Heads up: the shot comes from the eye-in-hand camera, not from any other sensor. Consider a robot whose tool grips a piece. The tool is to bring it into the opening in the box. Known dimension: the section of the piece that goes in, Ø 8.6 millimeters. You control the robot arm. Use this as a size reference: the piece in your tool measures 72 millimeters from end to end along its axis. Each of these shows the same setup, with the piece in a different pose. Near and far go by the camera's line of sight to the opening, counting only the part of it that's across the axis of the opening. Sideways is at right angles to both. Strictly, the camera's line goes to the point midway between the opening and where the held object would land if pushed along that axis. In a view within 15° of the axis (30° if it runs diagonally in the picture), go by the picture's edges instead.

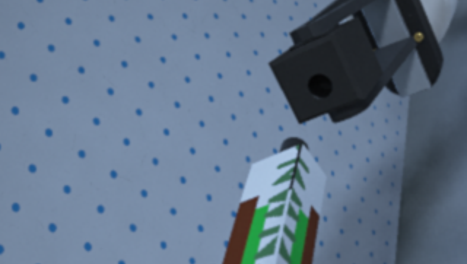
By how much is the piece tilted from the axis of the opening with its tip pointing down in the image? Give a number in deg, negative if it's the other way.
-15
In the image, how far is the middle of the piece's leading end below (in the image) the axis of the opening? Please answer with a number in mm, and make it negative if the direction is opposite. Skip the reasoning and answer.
10.6
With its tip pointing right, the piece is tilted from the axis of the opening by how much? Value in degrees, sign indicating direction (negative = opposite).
-7

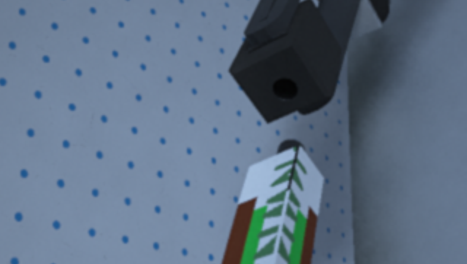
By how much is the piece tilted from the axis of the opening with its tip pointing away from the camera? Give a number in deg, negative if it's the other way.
1
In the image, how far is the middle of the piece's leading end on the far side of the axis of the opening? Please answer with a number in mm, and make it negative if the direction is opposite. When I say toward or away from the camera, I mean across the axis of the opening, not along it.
3.2
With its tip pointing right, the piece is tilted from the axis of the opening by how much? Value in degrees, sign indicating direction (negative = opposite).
0

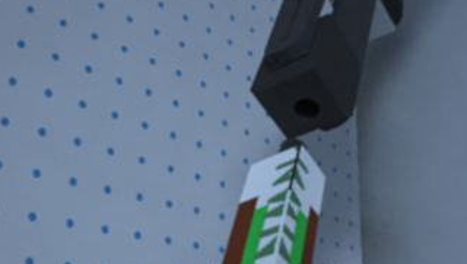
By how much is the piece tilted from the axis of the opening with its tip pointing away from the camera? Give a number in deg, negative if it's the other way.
3
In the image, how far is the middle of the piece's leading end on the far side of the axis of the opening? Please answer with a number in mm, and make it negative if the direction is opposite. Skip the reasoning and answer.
-3.3

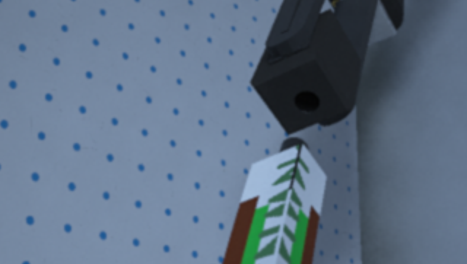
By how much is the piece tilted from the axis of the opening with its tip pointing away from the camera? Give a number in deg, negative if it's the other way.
0
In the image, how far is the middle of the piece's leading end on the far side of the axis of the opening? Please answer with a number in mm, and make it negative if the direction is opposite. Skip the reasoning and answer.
0.0
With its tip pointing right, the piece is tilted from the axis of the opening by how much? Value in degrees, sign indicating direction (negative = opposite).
0

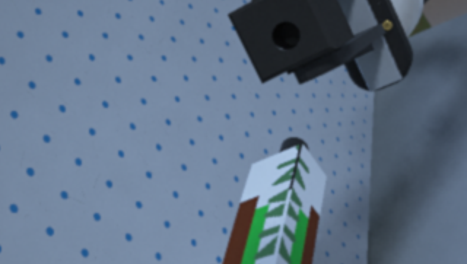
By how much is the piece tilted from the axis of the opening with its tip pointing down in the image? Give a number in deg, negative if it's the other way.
-21
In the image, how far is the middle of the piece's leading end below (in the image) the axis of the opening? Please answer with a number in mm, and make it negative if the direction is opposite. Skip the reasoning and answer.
33.9
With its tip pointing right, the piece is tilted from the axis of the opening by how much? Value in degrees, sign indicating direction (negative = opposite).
-3

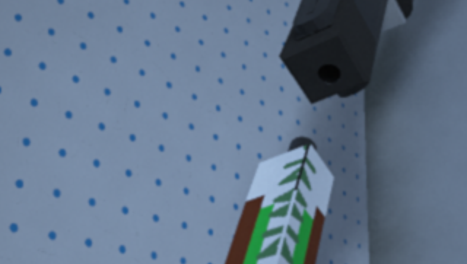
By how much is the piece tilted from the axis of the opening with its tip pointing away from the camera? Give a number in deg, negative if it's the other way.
-1
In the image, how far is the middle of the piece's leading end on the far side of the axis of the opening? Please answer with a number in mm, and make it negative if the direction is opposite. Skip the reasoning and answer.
-5.8
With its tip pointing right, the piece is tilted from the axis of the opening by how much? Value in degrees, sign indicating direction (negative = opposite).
2
